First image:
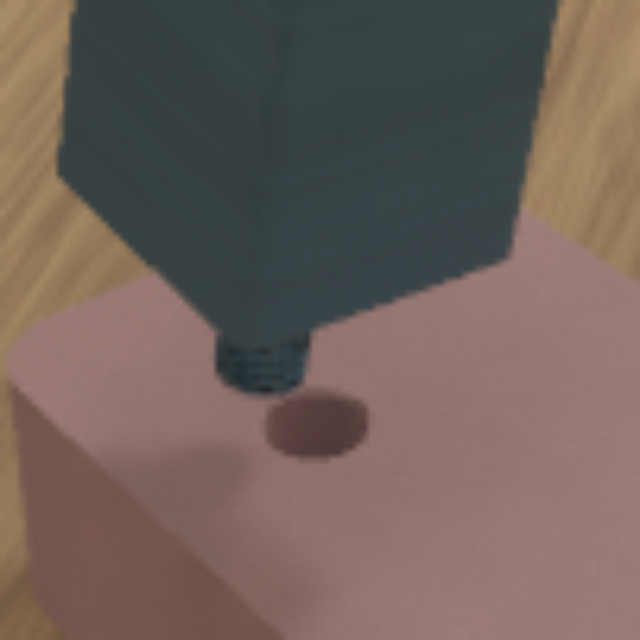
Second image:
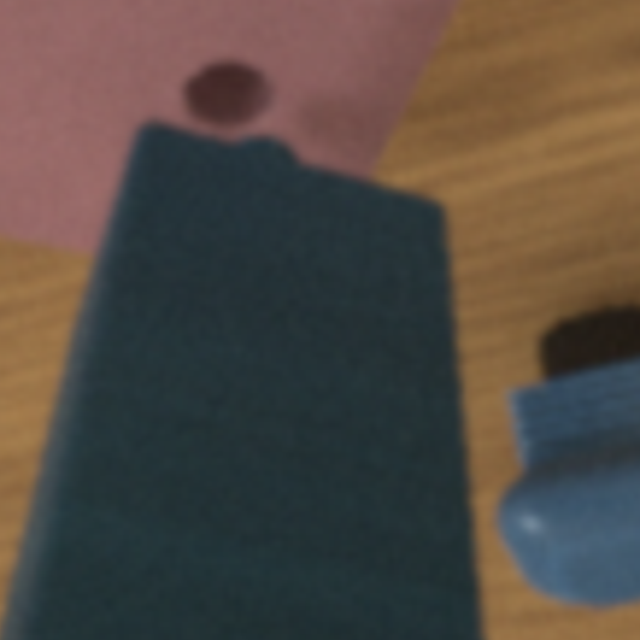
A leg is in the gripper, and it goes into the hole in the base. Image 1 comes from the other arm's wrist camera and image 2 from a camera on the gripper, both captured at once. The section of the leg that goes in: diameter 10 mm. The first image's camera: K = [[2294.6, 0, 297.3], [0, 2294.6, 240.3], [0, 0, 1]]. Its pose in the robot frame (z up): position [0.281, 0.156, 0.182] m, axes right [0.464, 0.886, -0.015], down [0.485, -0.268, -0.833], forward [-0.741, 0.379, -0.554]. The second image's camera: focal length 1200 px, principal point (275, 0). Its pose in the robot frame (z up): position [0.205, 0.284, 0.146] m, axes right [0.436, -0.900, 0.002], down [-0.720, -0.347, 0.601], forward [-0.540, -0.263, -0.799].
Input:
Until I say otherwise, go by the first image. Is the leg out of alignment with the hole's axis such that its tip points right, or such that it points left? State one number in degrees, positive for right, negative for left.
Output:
-8
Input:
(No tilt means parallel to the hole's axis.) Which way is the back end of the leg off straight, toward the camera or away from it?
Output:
Toward the camera, by 2°.
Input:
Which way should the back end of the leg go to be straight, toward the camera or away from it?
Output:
Away from the camera, by 2°.
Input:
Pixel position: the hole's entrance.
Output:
(314, 422)
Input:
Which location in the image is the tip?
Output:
(259, 369)
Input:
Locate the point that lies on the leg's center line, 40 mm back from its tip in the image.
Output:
(307, 39)
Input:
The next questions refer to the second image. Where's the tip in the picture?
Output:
(262, 164)
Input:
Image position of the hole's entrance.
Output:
(229, 98)
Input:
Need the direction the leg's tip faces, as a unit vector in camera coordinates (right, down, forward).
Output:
[0.05, -0.49, 0.87]
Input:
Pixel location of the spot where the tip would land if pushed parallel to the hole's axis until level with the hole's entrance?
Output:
(262, 121)
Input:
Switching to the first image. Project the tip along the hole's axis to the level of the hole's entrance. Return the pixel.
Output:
(261, 429)
